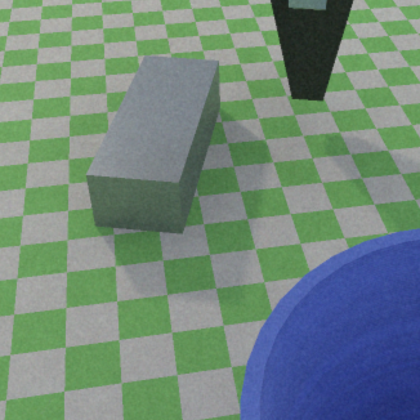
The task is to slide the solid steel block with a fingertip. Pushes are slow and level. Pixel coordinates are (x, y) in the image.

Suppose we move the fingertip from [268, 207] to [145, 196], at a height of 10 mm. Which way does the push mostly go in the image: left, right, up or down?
left

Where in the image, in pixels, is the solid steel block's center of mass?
[162, 136]

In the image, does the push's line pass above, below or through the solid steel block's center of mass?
Below it

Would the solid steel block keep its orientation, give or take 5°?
No.
